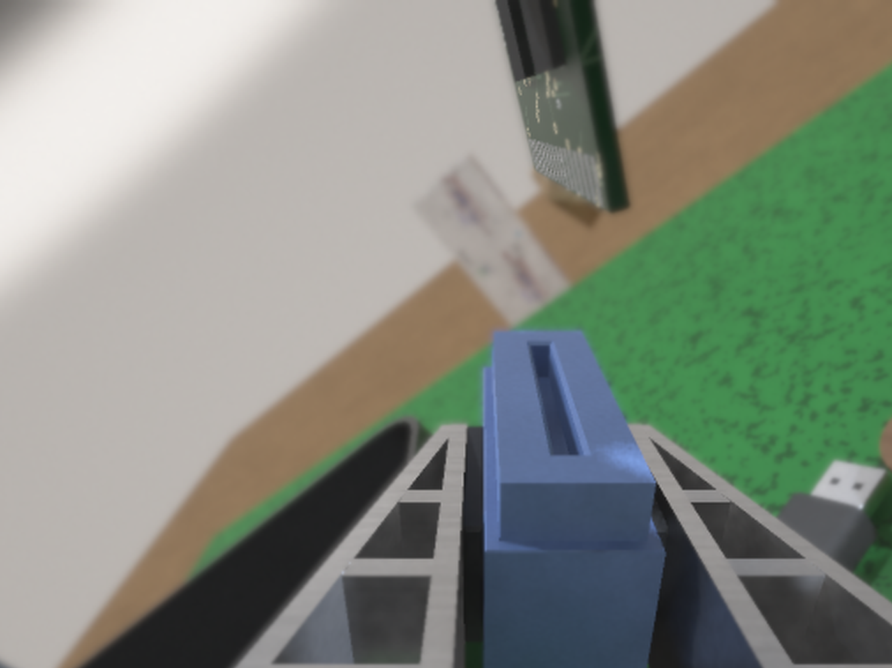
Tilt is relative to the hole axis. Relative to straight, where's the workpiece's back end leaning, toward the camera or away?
It's leaning toward the camera.
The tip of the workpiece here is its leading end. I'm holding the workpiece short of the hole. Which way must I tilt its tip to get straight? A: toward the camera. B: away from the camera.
A
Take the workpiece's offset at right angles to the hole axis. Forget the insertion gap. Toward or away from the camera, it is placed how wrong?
Too much toward the camera
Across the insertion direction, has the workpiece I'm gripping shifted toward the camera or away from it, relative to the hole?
It has shifted toward the camera.
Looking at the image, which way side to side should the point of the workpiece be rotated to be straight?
Left
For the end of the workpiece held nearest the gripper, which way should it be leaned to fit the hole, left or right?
right
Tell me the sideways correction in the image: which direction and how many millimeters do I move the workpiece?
Left, 0.8 mm
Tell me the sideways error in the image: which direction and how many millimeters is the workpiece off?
Right, 0.8 mm
